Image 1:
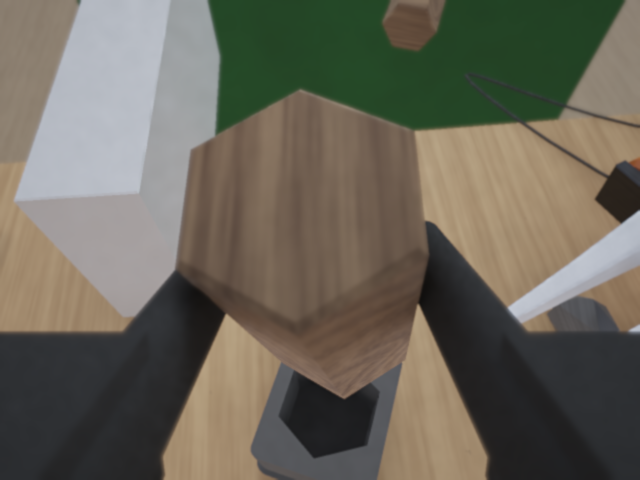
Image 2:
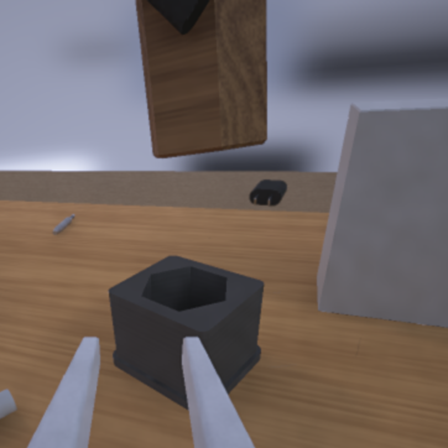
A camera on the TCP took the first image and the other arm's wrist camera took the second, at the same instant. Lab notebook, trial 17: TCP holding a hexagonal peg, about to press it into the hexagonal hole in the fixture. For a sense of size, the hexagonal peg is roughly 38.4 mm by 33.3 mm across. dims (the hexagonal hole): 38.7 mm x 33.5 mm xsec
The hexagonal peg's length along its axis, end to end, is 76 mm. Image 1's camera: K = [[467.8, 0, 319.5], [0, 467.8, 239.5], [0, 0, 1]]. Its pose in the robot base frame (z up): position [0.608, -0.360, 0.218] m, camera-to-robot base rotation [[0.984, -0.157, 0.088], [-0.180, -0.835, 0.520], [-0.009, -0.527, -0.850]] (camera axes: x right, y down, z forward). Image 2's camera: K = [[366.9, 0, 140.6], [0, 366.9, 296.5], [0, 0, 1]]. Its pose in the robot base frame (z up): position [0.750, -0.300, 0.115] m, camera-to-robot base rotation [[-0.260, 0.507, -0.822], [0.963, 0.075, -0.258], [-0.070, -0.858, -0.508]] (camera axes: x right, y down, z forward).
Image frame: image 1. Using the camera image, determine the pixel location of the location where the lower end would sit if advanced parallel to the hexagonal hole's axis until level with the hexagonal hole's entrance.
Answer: [338, 379]

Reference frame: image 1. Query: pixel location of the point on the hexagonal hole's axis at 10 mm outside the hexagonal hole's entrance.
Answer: [330, 397]

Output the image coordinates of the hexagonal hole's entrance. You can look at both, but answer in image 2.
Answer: [185, 286]

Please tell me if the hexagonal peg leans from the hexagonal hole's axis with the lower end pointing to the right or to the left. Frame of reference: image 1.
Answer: right

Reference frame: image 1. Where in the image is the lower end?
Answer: [342, 327]

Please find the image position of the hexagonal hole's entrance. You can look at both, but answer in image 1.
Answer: [329, 403]

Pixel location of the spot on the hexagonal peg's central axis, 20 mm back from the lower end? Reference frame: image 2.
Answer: [201, 82]

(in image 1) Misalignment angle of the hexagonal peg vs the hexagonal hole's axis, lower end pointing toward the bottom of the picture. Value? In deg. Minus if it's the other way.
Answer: -7

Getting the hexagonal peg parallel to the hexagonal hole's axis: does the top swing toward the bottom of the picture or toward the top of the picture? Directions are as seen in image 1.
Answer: up

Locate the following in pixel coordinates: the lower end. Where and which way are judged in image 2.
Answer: [206, 151]

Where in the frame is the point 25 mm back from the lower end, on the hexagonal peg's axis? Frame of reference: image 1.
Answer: [334, 301]

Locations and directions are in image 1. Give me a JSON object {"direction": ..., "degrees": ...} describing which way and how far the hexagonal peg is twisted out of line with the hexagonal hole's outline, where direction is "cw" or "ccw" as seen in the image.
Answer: {"direction": "ccw", "degrees": 17}

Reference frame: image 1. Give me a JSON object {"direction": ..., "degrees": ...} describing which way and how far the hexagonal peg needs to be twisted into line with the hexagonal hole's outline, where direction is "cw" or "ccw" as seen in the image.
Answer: {"direction": "cw", "degrees": 17}

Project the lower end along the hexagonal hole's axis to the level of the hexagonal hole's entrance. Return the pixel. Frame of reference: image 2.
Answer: [203, 293]

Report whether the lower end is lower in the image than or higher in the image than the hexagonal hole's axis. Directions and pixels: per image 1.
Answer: higher

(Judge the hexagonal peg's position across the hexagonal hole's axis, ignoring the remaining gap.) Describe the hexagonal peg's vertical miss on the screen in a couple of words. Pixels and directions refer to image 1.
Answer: Too far up
